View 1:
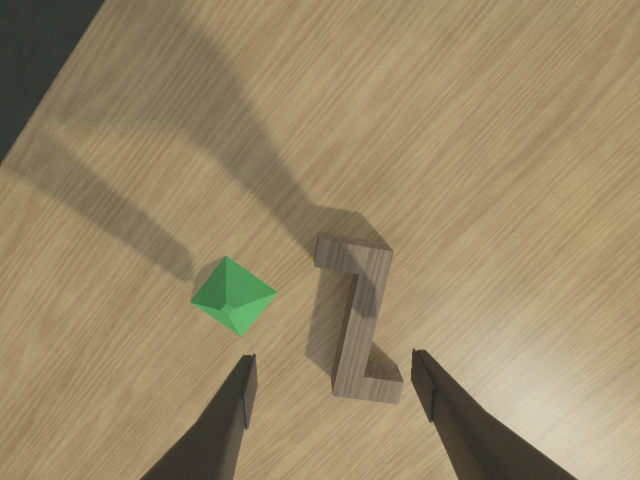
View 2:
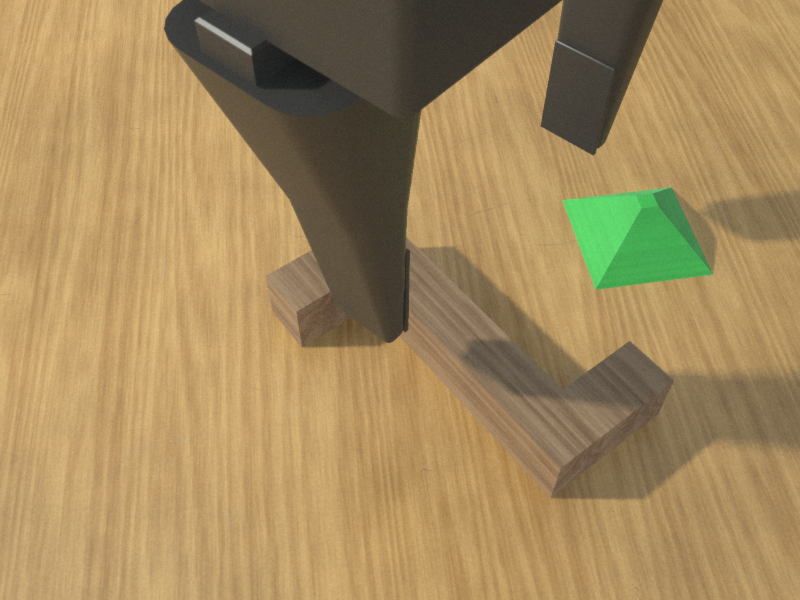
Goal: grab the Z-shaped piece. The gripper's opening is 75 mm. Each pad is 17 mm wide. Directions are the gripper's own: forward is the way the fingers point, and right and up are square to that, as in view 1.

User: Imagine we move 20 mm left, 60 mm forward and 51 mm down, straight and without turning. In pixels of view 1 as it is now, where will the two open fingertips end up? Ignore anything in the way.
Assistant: (244, 381) and (353, 377)

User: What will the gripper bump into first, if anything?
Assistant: The Z-shaped piece
